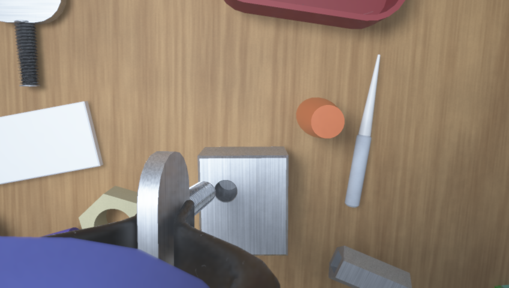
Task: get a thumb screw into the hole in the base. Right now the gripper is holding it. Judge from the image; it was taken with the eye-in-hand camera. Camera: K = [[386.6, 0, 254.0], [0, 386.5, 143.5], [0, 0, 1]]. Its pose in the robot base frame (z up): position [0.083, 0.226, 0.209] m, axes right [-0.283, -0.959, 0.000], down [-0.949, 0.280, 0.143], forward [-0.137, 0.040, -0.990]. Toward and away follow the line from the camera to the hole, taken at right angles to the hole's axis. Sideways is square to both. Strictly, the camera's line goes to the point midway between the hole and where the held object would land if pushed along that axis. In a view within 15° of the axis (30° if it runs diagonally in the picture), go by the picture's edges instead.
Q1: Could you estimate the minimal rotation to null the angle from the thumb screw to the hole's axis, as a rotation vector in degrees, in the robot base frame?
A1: [6, -7, 0]

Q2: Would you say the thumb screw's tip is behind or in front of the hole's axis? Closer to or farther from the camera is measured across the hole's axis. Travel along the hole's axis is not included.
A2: in front

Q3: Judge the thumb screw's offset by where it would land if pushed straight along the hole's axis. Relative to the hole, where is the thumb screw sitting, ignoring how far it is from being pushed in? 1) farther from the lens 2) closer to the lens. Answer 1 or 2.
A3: 2

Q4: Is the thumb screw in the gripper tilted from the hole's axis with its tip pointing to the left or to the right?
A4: right

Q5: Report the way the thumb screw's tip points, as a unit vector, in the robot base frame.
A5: [-0.12, -0.10, -0.99]

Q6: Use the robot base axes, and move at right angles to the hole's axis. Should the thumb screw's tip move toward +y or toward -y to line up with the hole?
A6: -y

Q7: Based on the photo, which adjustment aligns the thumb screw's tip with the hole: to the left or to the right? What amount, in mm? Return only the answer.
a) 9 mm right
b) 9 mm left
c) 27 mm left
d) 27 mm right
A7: a

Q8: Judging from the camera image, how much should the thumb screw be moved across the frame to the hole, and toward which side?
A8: 9 mm toward the right

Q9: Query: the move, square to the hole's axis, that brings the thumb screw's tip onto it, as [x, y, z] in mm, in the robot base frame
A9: [-6.6, -6.0, 0.0]

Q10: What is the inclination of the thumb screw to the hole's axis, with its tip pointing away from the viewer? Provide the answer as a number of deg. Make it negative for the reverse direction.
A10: +2

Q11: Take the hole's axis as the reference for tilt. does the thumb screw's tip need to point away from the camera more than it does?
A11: no

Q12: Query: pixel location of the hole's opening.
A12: (225, 191)

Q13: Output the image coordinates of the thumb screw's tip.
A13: (204, 192)

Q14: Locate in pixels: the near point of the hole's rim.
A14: (229, 181)

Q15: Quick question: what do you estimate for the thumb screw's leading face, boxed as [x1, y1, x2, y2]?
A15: [193, 181, 215, 203]

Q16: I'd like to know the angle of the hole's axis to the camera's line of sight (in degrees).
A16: 16°

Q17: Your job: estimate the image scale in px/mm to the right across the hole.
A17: 2.1

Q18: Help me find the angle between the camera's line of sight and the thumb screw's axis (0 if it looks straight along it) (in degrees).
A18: 18°

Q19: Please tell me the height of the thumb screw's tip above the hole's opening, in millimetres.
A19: 19 mm

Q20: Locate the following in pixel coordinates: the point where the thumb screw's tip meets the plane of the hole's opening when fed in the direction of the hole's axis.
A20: (209, 181)
